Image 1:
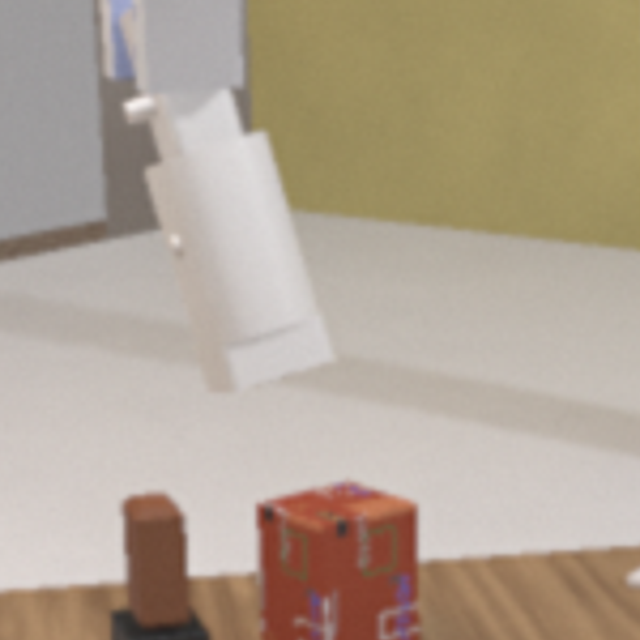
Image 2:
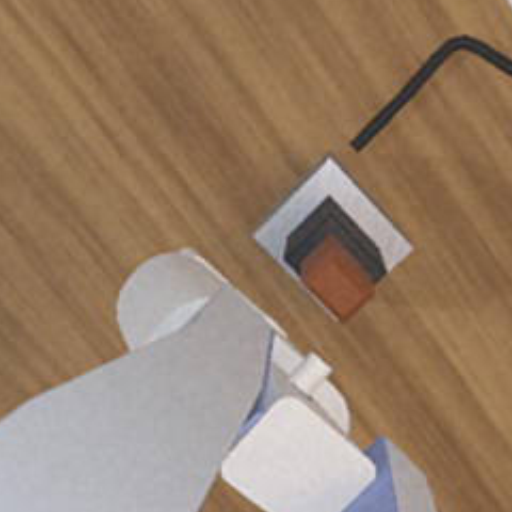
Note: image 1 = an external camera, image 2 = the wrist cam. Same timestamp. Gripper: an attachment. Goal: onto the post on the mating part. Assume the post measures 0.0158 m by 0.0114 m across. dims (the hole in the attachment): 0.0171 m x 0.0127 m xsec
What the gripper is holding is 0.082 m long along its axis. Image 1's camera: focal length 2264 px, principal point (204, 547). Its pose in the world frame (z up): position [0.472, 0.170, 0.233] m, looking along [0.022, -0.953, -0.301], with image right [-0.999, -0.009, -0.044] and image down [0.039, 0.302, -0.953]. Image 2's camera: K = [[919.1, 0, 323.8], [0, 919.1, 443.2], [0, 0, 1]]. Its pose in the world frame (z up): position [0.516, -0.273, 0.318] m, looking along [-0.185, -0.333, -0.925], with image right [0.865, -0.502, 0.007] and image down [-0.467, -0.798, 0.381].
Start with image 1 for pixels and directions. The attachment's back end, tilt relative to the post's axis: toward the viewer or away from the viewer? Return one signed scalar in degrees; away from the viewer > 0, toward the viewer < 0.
9

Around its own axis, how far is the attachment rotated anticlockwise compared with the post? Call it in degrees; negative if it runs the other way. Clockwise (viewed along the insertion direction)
1

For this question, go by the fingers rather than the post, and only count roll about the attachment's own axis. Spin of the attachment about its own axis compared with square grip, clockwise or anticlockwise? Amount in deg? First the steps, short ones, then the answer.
Across its leading end, its midline runs from (220, 392) to (319, 360)
Square in the fingers, that would run from (219, 392) to (320, 360)
So it's rolled about 2° anticlockwise
Final answer: 2° anticlockwise

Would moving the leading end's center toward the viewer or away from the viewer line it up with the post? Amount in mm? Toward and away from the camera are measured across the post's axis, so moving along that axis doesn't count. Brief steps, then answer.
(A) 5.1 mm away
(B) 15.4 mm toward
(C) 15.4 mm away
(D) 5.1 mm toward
Image 1: leading end at (270, 376), post at (152, 500)
Image 2: leading end at (198, 324), post at (337, 290)
Let g be the gap along the axis, d the offset away from image 1's camera, and s the offset to the right in image 1
s ≈ 27.0 mm
In image 1 it looks 25.3 mm out along the axis: 0.96 g + 0.28 d - 0.01 s = 25.3
In image 2 it looks 4.6 mm out along the axis: 0.22 g + 0.88 d + 0.42 s = 4.6
Solving: g = 31.1 mm, d = -15.4 mm
Final answer: C

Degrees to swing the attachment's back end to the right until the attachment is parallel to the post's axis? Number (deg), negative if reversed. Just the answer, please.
14

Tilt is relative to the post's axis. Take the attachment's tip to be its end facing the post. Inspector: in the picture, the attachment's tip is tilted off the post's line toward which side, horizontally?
Right

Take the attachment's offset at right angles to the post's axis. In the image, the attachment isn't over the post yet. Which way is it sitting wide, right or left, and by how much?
Right, 27.0 mm

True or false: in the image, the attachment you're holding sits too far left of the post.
False
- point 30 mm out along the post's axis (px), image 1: (146, 370)
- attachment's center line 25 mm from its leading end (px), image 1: (236, 264)
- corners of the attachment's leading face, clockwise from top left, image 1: (206, 391), (303, 360), (336, 360), (235, 393)
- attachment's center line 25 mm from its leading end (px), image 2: (221, 357)
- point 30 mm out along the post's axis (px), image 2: (340, 320)
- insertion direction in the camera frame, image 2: [-0.01, -0.38, 0.92]
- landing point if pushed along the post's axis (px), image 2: (213, 292)
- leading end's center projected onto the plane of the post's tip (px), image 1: (275, 515)

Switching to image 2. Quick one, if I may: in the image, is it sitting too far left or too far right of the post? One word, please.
left

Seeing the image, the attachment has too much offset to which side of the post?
The left
